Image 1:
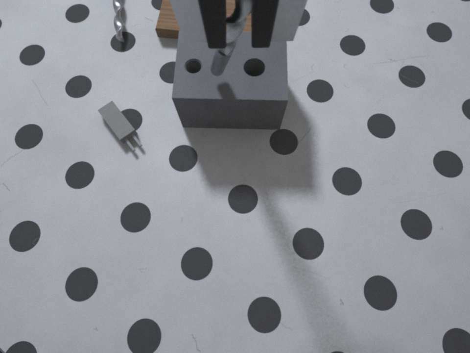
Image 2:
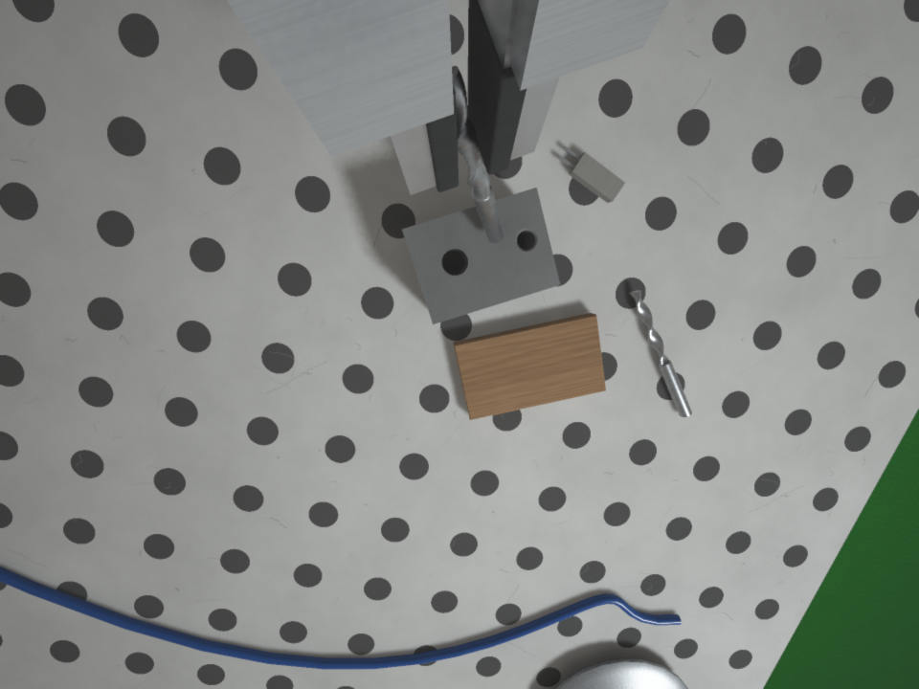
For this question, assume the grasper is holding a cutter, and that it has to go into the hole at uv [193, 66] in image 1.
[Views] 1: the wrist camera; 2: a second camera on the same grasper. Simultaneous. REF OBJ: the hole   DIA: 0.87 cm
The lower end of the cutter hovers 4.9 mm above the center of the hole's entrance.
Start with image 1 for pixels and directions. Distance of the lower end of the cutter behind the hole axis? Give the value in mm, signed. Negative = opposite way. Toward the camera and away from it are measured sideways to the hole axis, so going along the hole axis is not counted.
-8.2

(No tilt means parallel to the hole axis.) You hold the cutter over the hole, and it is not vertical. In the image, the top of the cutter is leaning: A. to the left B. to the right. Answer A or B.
B

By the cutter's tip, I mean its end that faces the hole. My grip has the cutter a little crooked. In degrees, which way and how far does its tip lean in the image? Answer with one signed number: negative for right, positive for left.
5°

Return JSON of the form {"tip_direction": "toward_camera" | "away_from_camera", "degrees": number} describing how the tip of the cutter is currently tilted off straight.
{"tip_direction": "away_from_camera", "degrees": 25}
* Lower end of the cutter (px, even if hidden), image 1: (216, 69)
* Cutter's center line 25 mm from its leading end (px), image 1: (222, 55)
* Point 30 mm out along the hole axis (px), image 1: (184, 24)
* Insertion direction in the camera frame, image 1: [0.01, 0.30, 0.95]
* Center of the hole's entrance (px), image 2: (526, 240)
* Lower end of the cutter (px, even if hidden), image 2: (495, 236)
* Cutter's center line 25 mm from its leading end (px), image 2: (487, 209)
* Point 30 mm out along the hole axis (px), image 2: (545, 235)
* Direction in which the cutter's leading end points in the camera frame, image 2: [0.23, 0.13, 0.97]
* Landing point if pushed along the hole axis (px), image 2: (494, 236)
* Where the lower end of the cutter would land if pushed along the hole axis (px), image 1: (217, 75)

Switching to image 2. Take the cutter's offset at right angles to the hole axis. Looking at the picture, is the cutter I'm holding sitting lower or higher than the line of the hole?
higher

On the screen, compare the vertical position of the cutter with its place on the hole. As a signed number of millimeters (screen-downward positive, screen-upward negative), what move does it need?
+1.4 mm
